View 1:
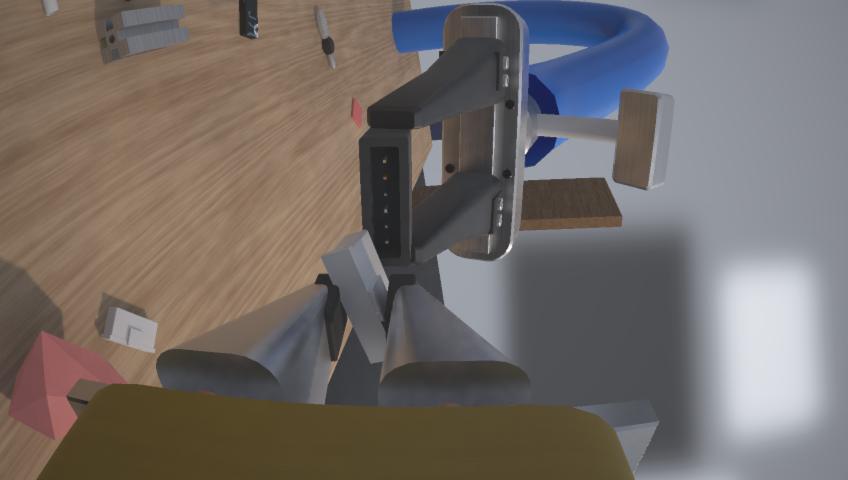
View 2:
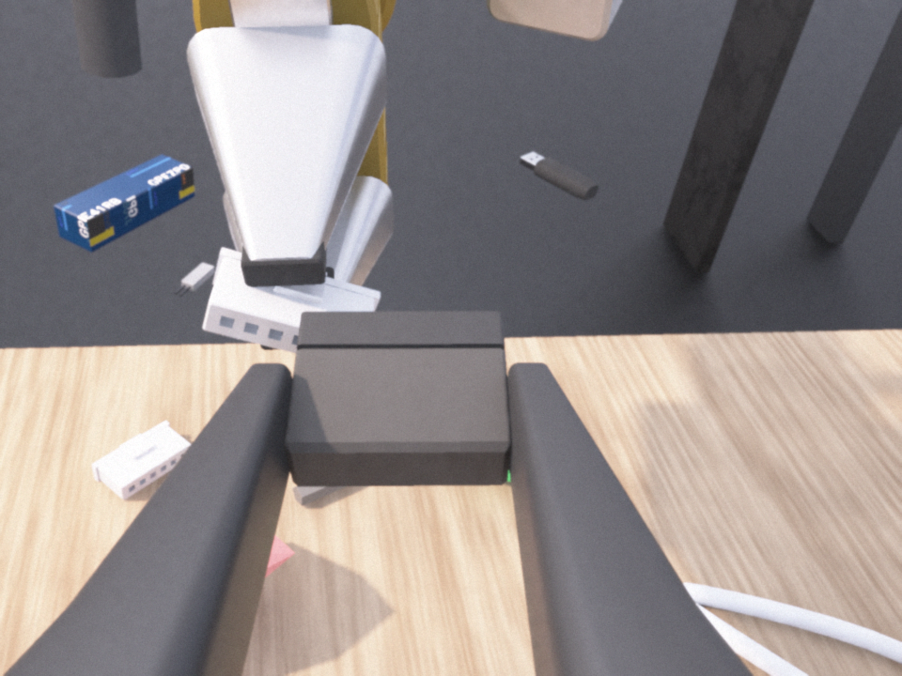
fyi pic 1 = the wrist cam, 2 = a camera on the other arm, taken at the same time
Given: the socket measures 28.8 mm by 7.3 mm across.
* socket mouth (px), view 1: (385, 204)
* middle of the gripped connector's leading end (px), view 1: (376, 281)
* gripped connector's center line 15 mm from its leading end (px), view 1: (360, 310)
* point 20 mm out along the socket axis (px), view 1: (376, 234)
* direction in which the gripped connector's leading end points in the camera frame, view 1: [0.15, -0.36, 0.92]
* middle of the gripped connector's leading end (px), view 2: (287, 338)
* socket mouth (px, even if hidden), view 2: (403, 334)
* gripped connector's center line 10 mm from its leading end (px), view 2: (294, 301)
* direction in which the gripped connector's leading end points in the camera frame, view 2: [0.01, 0.66, -0.75]
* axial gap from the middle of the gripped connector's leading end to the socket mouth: 1.7 mm
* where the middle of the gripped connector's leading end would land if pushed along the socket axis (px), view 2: (286, 345)
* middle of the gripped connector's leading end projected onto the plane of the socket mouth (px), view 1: (376, 278)
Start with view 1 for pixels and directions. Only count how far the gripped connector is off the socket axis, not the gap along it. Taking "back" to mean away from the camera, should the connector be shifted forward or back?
forward
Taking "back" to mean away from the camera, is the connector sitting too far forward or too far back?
too far back
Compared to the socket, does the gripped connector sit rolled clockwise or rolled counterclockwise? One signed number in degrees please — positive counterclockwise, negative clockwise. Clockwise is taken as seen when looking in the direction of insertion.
20
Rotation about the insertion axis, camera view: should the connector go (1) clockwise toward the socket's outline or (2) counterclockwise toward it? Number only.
1
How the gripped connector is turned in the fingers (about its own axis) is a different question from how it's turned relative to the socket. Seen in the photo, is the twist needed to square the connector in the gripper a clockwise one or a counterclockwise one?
It's a clockwise twist.
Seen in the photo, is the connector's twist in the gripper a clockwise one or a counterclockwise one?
It's a counterclockwise twist.
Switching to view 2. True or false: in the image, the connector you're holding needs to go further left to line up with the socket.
False
